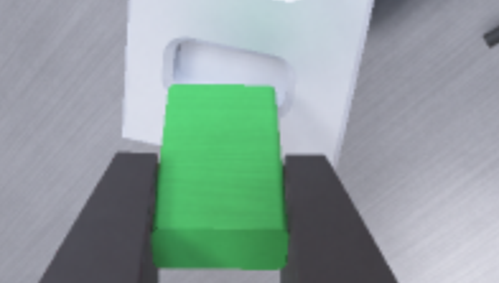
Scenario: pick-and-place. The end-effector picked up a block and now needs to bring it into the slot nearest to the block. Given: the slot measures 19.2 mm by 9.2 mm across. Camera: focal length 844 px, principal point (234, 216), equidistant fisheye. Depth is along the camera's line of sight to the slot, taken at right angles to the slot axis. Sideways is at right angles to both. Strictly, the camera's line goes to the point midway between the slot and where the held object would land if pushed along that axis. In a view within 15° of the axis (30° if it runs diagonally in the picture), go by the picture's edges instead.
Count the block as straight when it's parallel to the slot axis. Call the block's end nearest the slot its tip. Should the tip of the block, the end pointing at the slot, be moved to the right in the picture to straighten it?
Yes

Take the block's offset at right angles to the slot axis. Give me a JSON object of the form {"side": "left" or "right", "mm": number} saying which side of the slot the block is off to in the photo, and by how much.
{"side": "right", "mm": 1}

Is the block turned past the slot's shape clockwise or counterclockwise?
counterclockwise

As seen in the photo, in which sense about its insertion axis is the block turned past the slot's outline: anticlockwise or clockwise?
anticlockwise
